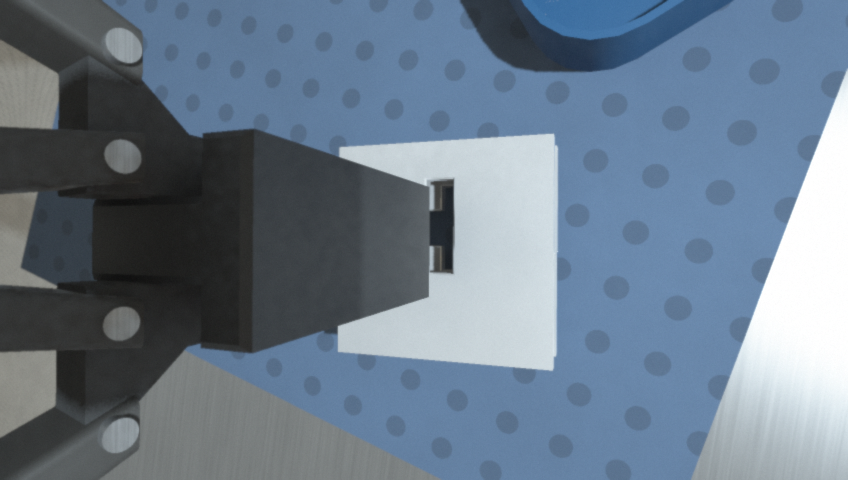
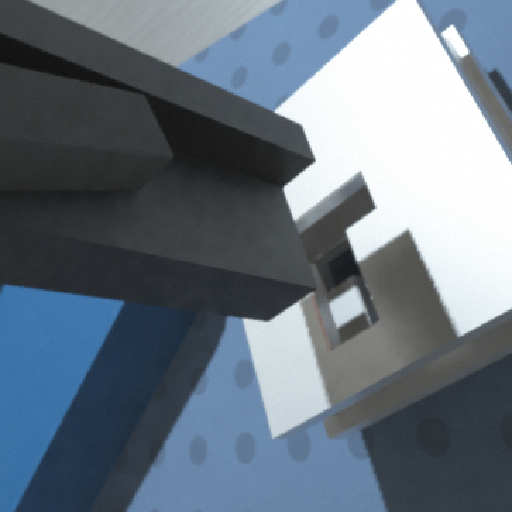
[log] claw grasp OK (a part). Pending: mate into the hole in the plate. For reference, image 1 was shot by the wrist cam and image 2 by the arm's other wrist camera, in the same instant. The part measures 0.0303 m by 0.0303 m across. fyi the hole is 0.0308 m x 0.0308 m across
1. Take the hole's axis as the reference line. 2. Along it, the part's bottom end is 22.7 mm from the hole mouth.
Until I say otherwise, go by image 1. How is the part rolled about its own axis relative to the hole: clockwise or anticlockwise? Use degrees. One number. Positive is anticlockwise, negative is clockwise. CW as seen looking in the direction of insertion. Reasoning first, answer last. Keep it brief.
Across its tip, its midline runs from [380, 290] to [381, 193]
Matched to the hole, that would run from [380, 290] to [381, 193]
So it's rolled about 0°
Answer: 0

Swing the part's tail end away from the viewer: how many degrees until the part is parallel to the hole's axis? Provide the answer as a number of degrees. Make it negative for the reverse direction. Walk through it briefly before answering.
Tip at [381, 241]
50 mm back along its center line: [268, 241]
If it were straight, that would be at [275, 241]
The difference has a component of 6.3 px away from the viewer
At about 4.49 px/mm, that's 6.3 / 4.49 = 1.4 mm
Its tail end leans asin(1.4 / 50) = 2° that way, so its tip points toward the viewer
Answer: -2
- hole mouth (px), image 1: [408, 226]
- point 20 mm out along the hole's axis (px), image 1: [384, 224]
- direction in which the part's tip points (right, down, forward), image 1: [0.34, 0.01, 0.94]
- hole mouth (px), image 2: [330, 269]
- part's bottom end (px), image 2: [273, 234]
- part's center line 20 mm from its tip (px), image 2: [192, 212]
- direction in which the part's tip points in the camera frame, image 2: [0.69, 0.24, 0.68]
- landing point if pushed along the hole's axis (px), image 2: [347, 257]
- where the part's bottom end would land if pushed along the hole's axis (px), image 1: [408, 241]
